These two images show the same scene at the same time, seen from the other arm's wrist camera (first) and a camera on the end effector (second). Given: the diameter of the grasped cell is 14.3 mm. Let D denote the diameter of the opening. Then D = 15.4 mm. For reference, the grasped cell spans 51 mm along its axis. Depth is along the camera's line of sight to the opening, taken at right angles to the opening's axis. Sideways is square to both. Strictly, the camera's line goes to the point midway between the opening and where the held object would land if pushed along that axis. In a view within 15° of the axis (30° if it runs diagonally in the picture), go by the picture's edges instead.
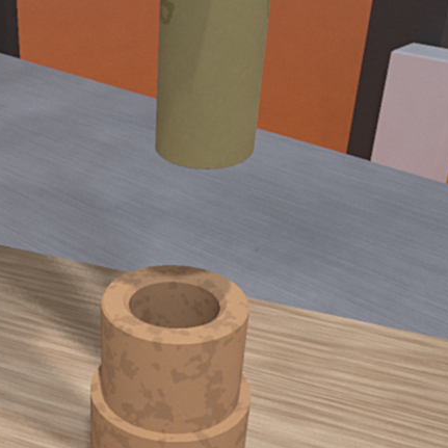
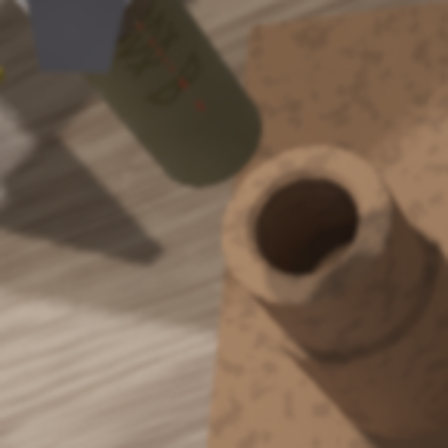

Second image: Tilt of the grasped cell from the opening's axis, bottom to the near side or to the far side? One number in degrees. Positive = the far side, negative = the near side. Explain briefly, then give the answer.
If it were straight, the grasped cell would be seen about 35° from end-on
It's seen about 38° from end-on
Its rear end leans 38 - 35 = 3° to the far side, so its bottom points to the near side
Final answer: -3

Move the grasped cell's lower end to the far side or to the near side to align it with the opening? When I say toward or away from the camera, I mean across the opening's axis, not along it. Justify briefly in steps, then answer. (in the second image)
The second image: bottom at (210, 139), opening at (304, 223)
The first image: bottom at (203, 149), opening at (174, 300)
Let g be the gap along the axis, d the offset away from the second image's camera, and s the offset to the right in the second image
s ≈ -3.0 mm
In the second image it looks 15.5 mm out along the axis: 0.5 g + 0.87 d + 0.01 s = 15.5
In the first image it looks 22.4 mm out along the axis: 0.85 g - 0.53 d - 0.01 s = 22.4
Solving: g = 27.6 mm, d = 2.0 mm
Final answer: near side
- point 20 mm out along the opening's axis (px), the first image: (180, 190)
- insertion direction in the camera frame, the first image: [0.05, 0.84, 0.54]
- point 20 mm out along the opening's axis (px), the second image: (257, 161)
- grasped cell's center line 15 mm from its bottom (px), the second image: (163, 79)
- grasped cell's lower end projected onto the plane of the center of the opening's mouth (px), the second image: (279, 226)
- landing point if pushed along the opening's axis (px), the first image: (192, 307)
